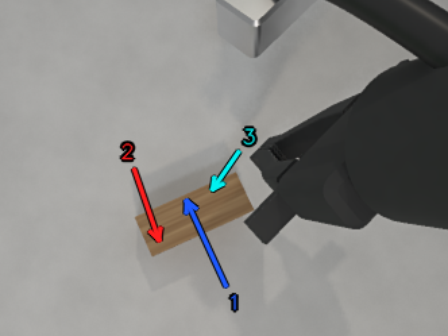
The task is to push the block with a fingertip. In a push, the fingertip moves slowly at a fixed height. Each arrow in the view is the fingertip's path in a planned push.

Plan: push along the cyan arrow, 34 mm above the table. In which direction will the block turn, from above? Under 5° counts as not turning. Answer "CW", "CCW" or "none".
CW
